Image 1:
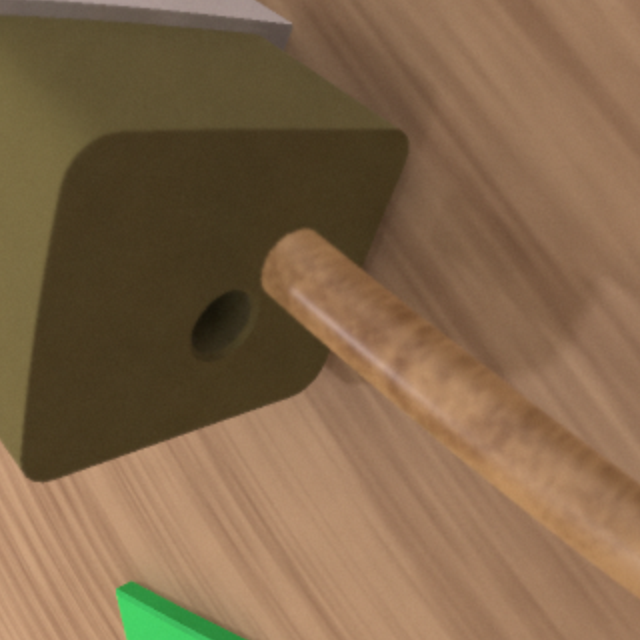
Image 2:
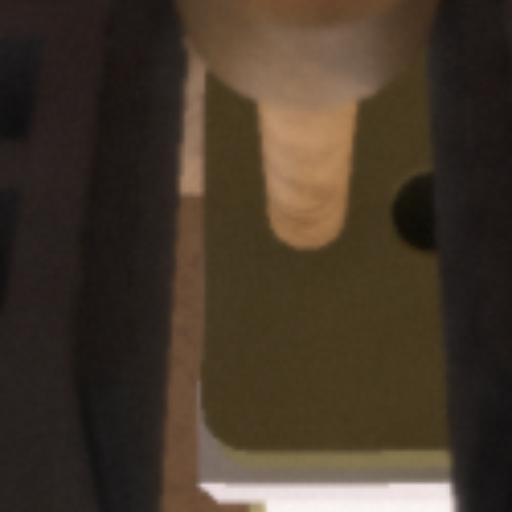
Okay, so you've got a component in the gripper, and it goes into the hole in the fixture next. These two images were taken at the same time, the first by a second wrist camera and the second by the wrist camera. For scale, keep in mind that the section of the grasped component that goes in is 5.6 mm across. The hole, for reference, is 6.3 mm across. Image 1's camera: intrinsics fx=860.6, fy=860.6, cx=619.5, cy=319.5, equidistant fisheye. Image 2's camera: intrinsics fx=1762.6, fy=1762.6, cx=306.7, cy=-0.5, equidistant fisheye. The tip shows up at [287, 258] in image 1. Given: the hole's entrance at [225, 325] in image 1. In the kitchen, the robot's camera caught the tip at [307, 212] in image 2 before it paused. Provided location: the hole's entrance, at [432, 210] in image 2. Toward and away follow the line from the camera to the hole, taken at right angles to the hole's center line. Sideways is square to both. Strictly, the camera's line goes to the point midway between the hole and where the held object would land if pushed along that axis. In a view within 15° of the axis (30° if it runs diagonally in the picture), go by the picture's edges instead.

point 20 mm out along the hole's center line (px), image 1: [397, 483]
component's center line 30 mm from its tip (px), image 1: [619, 525]
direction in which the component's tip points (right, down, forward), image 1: [-0.79, -0.56, 0.25]
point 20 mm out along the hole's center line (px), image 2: [453, 147]
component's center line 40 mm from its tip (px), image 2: [307, 53]
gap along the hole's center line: 0.50 cm
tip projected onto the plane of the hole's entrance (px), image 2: [307, 226]
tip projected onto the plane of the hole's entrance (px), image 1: [246, 223]

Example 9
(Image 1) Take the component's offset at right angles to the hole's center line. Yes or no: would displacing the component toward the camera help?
No

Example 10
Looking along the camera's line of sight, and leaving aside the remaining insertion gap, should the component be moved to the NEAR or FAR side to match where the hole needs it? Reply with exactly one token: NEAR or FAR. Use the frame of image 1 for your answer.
FAR

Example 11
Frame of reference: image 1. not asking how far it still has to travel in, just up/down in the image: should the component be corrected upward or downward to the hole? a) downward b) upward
a

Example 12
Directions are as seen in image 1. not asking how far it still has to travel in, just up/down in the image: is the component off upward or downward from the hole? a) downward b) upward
b

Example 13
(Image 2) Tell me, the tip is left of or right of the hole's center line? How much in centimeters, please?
left, 0.96 cm

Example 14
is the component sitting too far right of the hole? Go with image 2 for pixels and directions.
no
